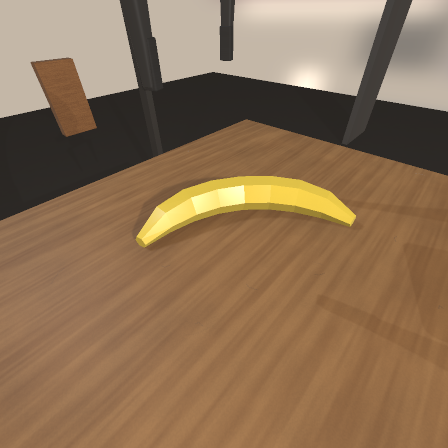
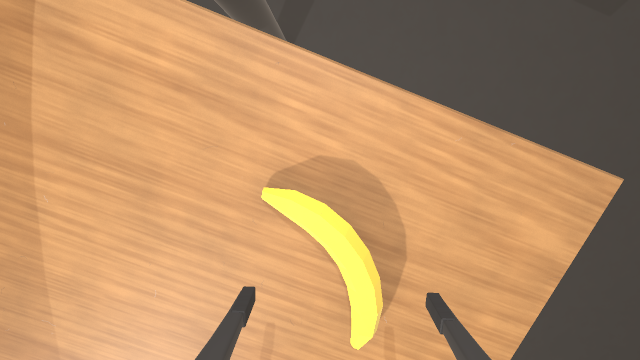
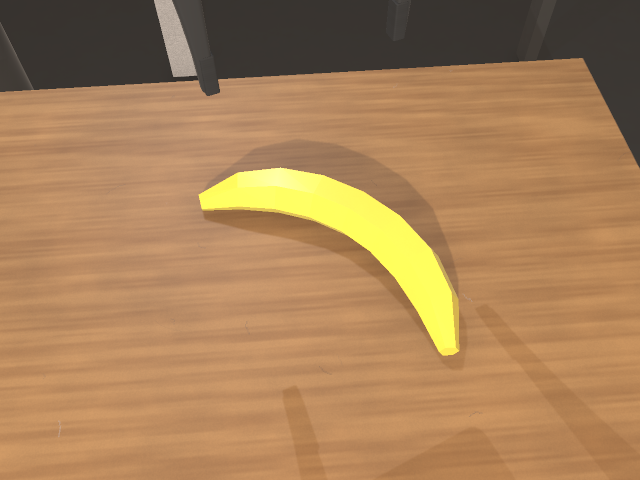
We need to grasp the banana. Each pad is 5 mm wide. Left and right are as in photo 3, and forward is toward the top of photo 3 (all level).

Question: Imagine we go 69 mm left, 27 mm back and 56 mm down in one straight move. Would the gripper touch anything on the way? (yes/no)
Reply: no
